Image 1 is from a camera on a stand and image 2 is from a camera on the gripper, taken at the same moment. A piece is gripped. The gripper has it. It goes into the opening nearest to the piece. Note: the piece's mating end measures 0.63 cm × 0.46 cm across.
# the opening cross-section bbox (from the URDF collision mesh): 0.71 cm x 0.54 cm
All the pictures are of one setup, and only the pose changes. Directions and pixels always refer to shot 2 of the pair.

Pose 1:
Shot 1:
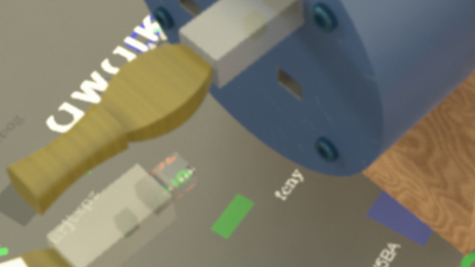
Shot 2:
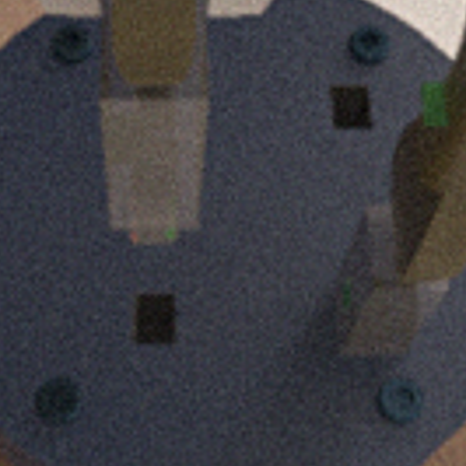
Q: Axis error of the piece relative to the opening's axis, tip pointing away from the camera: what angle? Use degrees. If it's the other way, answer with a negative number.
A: 0.0
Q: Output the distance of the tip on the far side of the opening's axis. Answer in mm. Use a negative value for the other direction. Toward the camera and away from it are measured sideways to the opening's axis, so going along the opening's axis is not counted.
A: 0.0
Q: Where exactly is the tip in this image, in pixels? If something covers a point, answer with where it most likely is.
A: (154, 218)

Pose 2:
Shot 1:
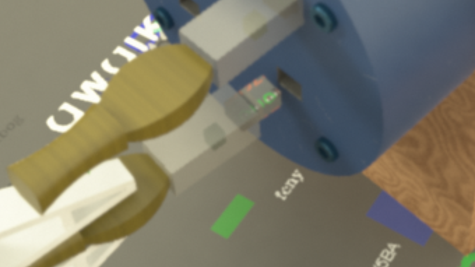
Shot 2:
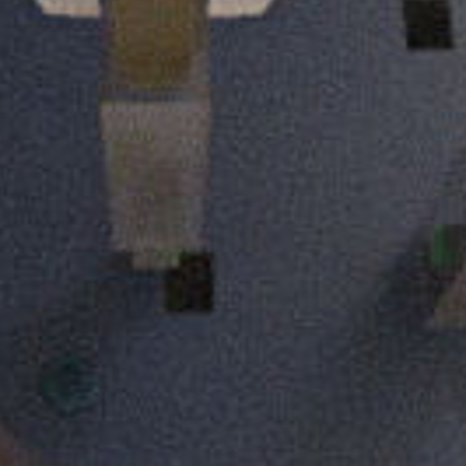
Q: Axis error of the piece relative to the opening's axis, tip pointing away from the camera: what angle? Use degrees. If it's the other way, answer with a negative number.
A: -4.6
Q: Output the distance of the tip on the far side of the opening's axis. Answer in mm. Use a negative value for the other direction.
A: 3.2
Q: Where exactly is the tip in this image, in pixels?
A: (156, 243)

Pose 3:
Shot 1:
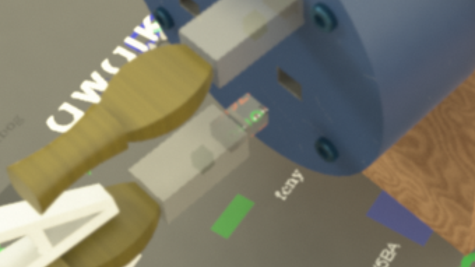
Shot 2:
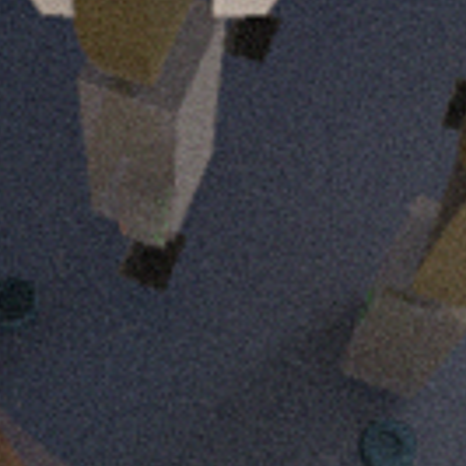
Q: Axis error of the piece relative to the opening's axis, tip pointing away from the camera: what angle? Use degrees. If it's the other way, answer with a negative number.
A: 0.0
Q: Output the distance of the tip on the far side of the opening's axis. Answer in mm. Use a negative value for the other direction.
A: 0.2
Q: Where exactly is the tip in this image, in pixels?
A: (153, 218)

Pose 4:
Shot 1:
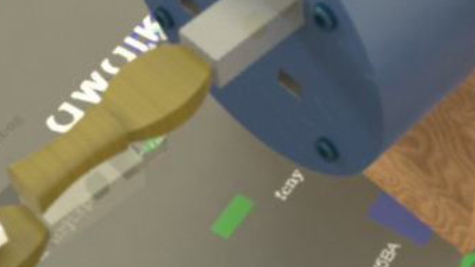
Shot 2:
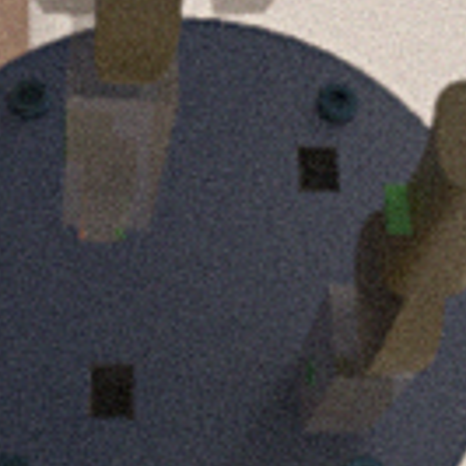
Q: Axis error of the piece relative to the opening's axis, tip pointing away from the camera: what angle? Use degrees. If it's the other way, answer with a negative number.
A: 0.5
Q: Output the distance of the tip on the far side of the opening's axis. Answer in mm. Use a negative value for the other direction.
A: 10.9
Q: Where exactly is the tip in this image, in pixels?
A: (101, 215)

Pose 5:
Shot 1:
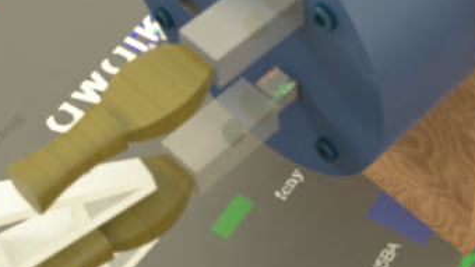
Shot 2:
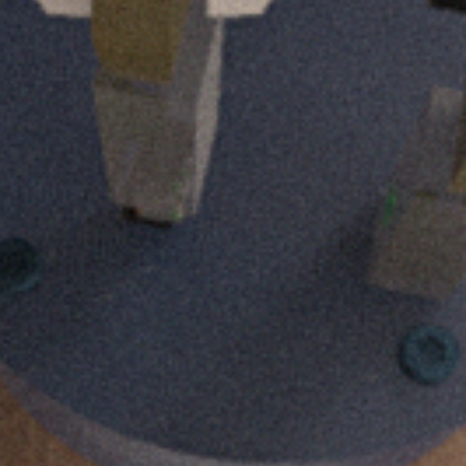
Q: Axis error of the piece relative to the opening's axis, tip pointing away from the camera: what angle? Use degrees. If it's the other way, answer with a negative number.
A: 0.2
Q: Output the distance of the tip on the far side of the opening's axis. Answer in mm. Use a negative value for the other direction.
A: -0.5
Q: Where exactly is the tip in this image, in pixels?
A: (165, 194)
